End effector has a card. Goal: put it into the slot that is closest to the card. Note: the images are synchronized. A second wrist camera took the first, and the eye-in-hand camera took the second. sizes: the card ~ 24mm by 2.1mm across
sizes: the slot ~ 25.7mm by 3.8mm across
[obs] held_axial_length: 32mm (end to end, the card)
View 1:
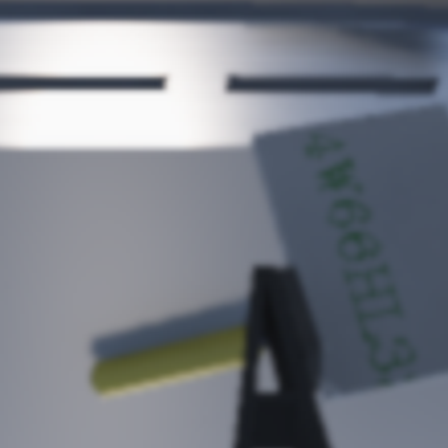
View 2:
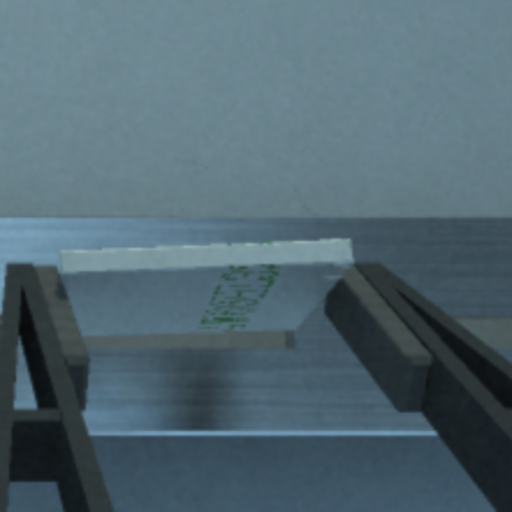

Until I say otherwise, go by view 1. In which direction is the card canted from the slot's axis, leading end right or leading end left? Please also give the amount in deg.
10 degrees left
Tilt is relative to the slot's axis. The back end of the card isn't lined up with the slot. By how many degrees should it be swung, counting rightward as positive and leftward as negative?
-10°
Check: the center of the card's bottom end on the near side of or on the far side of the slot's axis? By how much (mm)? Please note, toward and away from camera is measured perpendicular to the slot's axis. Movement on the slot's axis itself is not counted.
0.4 mm to the far side
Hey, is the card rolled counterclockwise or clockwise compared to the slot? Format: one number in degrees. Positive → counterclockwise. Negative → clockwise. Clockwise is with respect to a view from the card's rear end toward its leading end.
0
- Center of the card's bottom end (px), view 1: [350, 121]
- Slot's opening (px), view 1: [333, 84]
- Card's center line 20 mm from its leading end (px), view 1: [402, 276]
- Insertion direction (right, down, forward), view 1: [0.00, -0.87, 0.49]
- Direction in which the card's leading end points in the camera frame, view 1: [-0.19, -0.86, 0.47]
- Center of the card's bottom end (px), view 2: [178, 323]
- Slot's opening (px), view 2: [180, 331]
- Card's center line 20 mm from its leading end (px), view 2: [192, 286]
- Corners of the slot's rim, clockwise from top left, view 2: [65, 315], [292, 315], [295, 348], [66, 348]
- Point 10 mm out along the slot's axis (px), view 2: [204, 316]
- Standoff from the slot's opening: 5.1 mm
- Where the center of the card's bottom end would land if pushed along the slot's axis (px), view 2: [167, 331]
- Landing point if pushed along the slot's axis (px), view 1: [345, 85]
